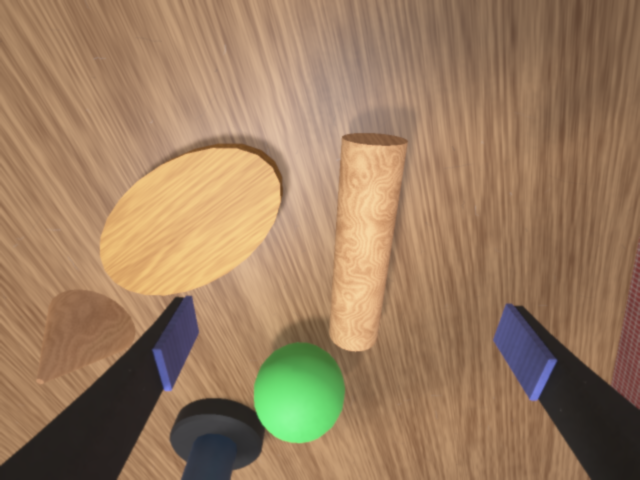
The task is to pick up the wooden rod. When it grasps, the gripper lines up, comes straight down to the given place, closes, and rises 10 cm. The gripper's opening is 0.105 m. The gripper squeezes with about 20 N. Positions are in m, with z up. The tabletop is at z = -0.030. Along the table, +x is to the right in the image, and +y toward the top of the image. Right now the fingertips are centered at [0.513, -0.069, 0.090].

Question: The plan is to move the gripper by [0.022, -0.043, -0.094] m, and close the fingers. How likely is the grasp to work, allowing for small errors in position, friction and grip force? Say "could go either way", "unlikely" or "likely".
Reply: could go either way
